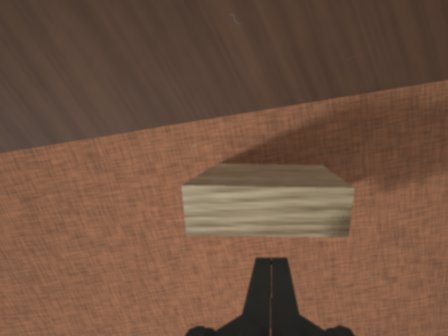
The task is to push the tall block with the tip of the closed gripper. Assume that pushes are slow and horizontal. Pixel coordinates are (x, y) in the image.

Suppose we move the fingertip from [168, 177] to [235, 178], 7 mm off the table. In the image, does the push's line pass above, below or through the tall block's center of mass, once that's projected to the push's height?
Through it

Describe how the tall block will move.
It slides along with almost no turn.
